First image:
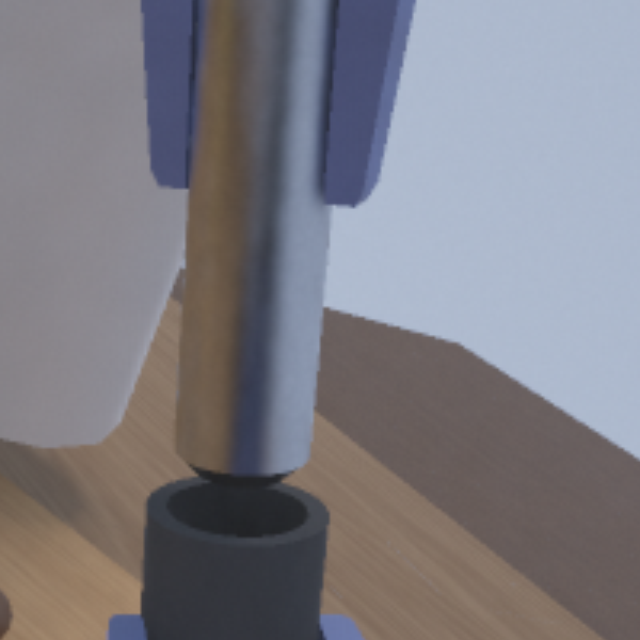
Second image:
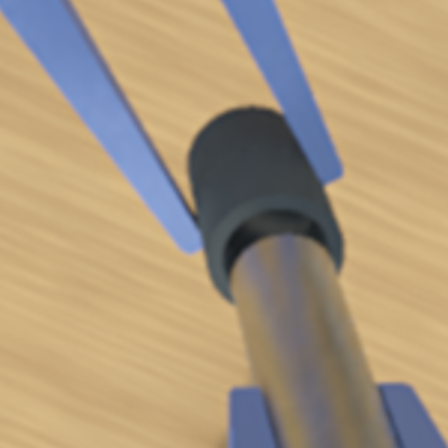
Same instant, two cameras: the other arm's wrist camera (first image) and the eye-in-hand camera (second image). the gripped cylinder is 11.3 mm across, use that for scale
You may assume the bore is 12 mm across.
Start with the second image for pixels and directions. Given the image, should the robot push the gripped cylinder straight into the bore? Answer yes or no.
Yes. It's lined up and straight, so slide it straight in.
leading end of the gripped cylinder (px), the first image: (239, 471)
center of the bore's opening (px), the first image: (237, 508)
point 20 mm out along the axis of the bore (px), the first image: (253, 281)
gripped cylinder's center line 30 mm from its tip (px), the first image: (266, 112)
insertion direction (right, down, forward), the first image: [0.00, 0.93, 0.38]
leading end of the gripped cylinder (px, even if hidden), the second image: (280, 272)
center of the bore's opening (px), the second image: (275, 256)
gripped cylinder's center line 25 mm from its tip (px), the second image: (319, 405)
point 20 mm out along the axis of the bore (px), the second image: (305, 355)
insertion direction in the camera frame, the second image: [-0.03, -0.48, 0.87]
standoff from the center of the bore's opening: 3.5 mm
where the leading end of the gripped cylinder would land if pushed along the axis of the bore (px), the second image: (275, 256)
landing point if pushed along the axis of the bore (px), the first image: (237, 508)
